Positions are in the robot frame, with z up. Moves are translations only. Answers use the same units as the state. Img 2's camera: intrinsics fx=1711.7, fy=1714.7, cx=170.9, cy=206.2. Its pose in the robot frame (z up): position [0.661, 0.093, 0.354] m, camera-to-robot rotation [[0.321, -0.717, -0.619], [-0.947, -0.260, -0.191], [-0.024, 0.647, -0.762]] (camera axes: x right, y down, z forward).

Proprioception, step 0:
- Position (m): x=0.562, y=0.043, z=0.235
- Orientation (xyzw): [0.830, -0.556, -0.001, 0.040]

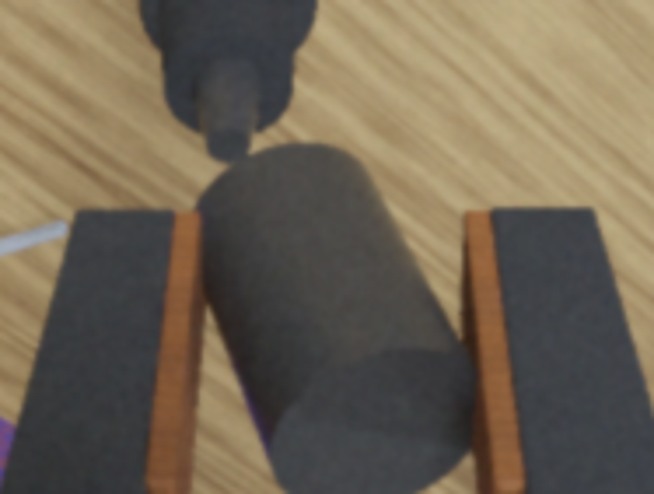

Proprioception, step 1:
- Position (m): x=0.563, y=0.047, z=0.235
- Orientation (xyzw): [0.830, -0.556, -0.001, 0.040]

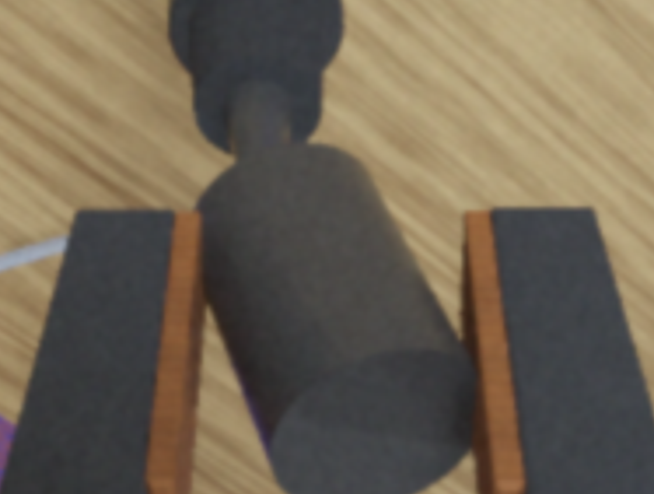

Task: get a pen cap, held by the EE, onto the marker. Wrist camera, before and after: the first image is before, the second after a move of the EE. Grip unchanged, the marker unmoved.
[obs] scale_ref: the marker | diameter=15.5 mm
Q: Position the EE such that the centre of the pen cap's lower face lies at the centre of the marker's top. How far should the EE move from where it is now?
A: x=-0.003, y=0.001, z=-0.011

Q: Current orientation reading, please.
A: [0.830, -0.556, -0.001, 0.040]
